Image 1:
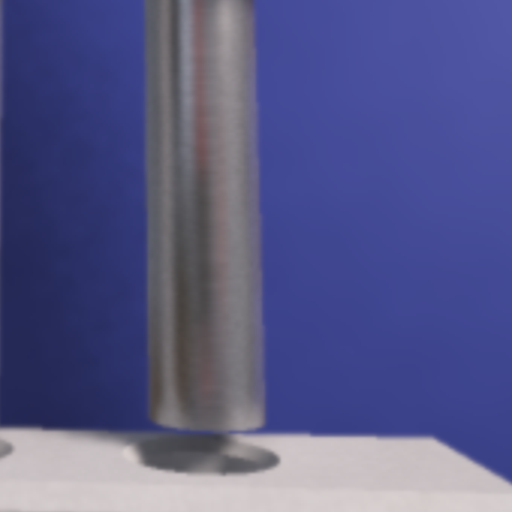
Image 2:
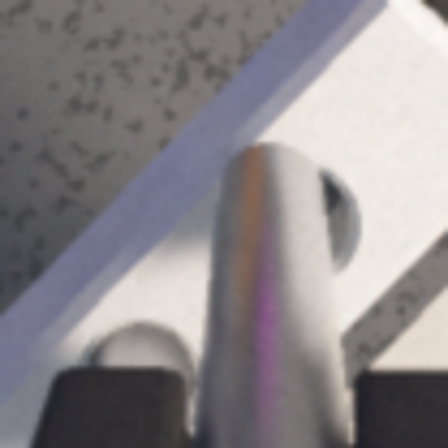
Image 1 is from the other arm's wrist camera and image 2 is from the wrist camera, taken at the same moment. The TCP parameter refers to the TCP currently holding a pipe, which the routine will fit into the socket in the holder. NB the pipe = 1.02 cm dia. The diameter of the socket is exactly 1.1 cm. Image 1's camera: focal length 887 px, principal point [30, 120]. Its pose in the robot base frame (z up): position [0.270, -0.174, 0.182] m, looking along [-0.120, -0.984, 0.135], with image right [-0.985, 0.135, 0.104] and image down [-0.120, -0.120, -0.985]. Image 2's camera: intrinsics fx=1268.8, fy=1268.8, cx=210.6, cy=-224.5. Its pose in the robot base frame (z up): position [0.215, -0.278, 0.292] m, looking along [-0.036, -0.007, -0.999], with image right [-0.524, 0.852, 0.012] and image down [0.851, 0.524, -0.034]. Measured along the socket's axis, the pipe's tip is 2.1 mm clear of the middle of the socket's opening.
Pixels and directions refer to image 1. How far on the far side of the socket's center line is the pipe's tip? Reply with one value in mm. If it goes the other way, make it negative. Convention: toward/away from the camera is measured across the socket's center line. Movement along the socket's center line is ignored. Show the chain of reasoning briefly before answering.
Image 1: leading end at [206, 419], socket at [200, 454]
Image 2: leading end at [270, 193], socket at [295, 224]
Let g be the gap along the axis, d the offset away from image 1's camera, and s the offset to the right in image 1
s ≈ 0.6 mm
In image 1 it looks 3.0 mm out along the axis: 0.98 g + 0.22 d = 3.0
In image 2 it looks -2.9 mm out along the axis: 0.37 g - 0.74 d - 0.56 s = -2.9
Solving: g = 2.1 mm, d = 4.5 mm
Final answer: 4.5

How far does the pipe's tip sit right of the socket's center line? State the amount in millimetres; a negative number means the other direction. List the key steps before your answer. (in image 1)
Leading end at [206, 419], socket at [200, 454]
Gap along the axis ≈ 2.1 mm
Pushed straight in, it lands at [206, 443]
Its miss has a component of 6.8 px right
Scale that way ≈ 11.74 px/mm
Offset = 6.8 / 11.74 = 0.6 mm
Final answer: 0.6

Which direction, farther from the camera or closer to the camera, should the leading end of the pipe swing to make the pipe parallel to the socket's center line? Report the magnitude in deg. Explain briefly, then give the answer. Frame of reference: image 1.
Leading end at [206, 419]
30 mm back along its center line: [200, 89]
If it were straight, that would be at [200, 89]
The difference has a component of 0.0 px farther from the camera
At about 1.77 px/mm, that's 0.0 / 1.77 = 0.0 mm
Its tail end leans asin(0.0 / 30) = 0° that way
Final answer: 0 degrees

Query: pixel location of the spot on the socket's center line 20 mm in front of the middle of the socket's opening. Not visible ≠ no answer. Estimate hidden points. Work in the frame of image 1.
[196, 216]

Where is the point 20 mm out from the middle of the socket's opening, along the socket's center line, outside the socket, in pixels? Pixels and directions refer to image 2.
[300, 320]

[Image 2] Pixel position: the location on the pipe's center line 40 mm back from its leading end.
[270, 421]

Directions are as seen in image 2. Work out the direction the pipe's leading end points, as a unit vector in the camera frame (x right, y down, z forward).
[0.05, -0.04, 1.00]

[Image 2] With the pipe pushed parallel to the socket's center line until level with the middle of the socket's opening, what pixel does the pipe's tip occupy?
[270, 186]

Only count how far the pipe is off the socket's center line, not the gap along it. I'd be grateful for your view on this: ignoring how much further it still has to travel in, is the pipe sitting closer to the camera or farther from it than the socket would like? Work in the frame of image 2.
closer
